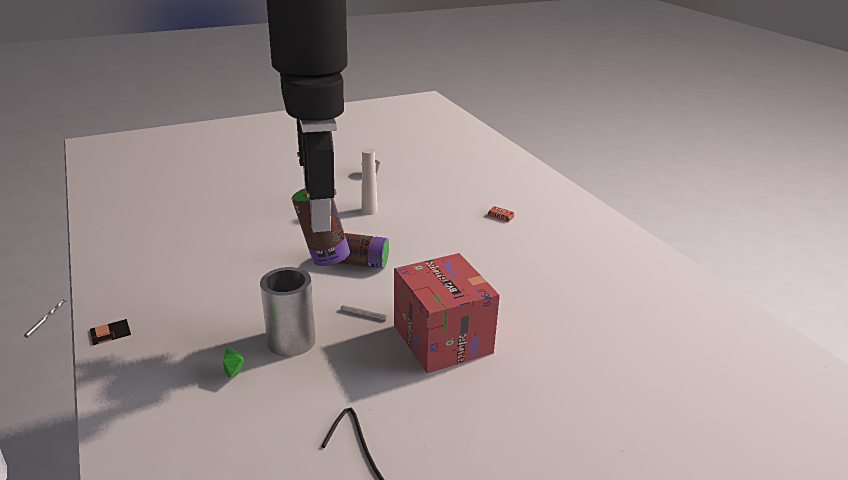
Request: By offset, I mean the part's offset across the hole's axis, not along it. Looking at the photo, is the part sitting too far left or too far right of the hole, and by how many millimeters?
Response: Too far right, 40 mm
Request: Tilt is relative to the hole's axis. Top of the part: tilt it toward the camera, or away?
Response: Toward
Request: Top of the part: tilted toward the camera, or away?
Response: Away
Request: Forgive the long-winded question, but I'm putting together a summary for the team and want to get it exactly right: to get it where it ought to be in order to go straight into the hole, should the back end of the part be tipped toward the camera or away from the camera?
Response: Toward
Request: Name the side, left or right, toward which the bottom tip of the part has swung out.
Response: right
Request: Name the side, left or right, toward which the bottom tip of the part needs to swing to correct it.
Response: left
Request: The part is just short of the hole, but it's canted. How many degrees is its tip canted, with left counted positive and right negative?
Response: -13°
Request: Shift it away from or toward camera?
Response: Toward
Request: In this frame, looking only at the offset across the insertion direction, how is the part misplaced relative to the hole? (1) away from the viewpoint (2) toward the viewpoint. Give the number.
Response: 1
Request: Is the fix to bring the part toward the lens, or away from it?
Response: Toward the lens, 4 mm.
